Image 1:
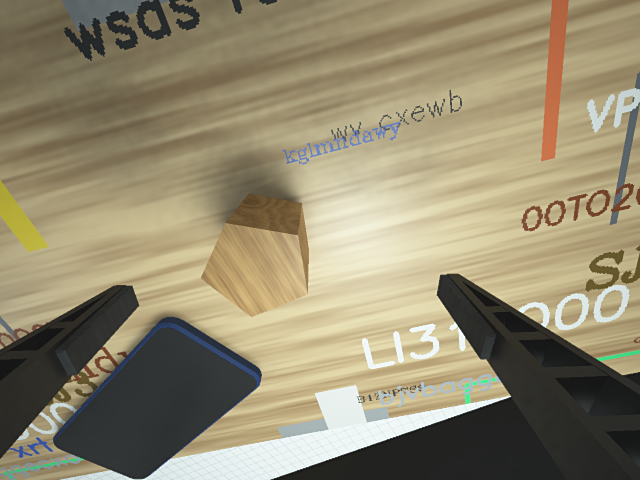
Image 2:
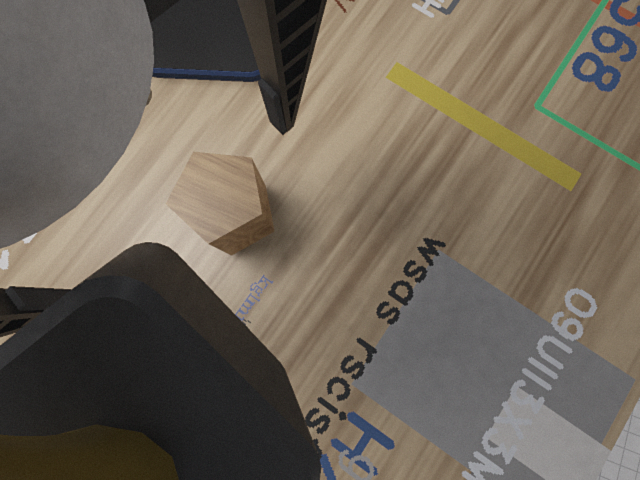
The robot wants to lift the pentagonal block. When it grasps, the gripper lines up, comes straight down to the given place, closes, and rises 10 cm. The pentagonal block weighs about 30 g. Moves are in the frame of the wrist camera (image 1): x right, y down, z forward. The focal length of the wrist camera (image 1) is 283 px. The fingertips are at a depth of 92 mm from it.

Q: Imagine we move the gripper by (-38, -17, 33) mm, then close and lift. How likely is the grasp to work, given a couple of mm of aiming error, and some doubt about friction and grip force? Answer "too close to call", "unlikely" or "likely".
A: likely

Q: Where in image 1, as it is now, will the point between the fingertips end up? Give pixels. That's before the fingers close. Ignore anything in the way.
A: (211, 237)

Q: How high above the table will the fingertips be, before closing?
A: 22 mm
